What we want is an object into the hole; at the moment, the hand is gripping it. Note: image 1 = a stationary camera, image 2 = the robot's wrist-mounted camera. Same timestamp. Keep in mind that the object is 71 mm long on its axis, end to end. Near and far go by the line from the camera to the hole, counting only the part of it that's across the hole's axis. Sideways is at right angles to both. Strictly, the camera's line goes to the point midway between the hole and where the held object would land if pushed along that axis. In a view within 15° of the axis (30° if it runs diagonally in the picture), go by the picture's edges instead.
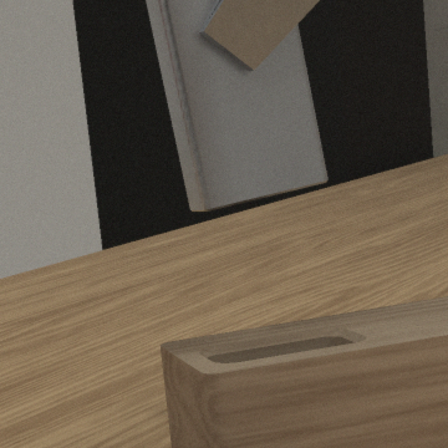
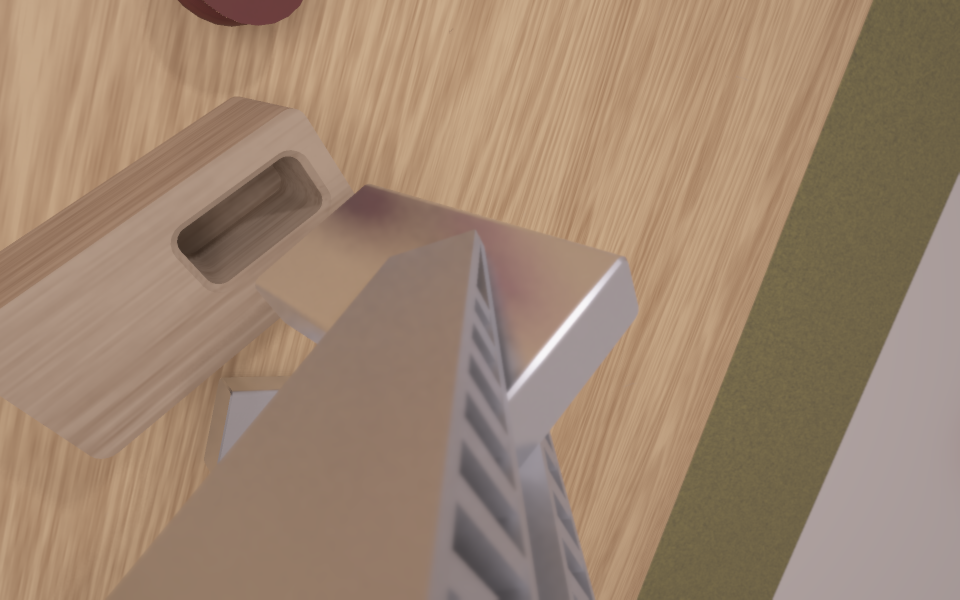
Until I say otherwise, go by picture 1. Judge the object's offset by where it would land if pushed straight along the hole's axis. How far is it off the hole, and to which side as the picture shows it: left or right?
2 mm to the left
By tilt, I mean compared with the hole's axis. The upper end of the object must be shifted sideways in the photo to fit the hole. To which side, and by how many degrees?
Right, 6°
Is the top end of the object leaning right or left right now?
Left
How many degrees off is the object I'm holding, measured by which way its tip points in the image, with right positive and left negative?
6°
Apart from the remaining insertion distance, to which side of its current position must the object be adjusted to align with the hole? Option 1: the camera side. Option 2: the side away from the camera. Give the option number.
2
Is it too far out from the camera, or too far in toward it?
Too far in toward the camera, 2 mm.
